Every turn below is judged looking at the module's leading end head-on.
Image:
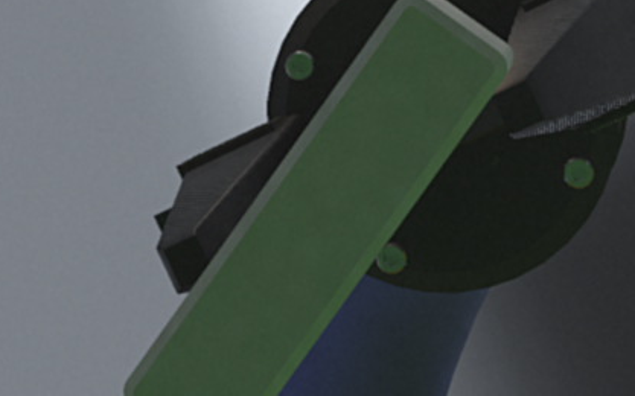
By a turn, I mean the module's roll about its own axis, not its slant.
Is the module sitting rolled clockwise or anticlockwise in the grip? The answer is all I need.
anticlockwise

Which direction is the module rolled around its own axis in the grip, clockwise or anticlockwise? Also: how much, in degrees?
29 degrees anticlockwise
